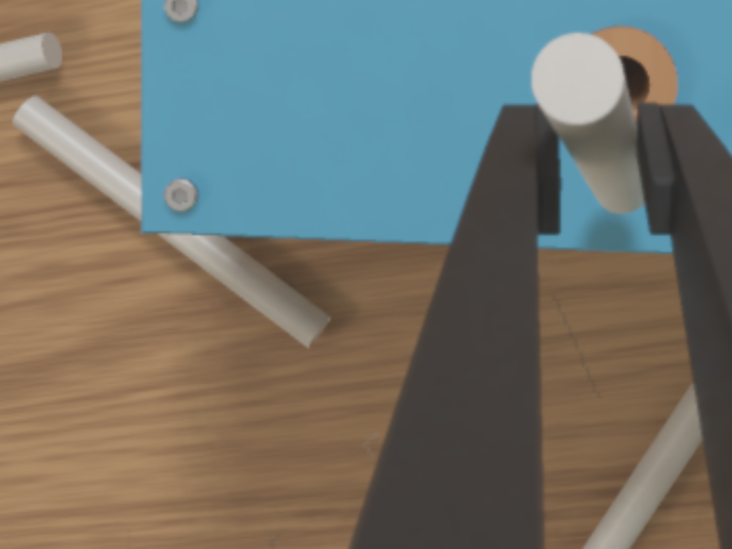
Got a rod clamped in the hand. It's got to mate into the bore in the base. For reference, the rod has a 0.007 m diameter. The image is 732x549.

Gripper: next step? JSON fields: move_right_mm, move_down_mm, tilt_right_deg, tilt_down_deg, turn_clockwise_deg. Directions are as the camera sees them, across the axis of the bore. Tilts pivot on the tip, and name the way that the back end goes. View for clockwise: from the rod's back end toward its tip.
{"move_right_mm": -0.1, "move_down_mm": -10.9, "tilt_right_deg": 4, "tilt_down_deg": 19, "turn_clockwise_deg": 0}
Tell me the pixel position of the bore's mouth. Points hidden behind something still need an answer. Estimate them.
[620, 84]
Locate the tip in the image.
[621, 185]
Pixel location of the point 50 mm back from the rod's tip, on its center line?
[595, 120]
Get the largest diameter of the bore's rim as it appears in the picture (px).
59 px
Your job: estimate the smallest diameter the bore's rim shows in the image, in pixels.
58 px
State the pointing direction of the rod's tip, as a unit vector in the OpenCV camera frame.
[0.11, 0.21, 0.97]
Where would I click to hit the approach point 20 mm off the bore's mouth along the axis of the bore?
[623, 113]
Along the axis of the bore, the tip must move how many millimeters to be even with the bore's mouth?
Can't tell exactly when looking along the axis: probably 2 to 21 mm. A look from the side would help.
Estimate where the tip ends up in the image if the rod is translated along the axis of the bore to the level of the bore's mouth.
[620, 170]
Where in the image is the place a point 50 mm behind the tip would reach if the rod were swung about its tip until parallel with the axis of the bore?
[633, 313]
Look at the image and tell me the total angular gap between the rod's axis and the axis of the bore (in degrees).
20 degrees
